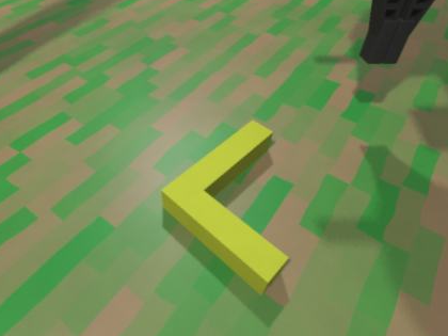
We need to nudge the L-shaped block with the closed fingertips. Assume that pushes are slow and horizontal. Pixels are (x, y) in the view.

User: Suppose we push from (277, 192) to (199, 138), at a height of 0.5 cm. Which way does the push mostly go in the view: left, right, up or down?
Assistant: left

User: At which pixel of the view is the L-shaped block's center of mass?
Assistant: (223, 193)

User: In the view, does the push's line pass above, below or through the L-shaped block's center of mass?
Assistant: Above it

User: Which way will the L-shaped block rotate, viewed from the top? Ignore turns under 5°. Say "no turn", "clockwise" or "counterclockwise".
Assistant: counterclockwise
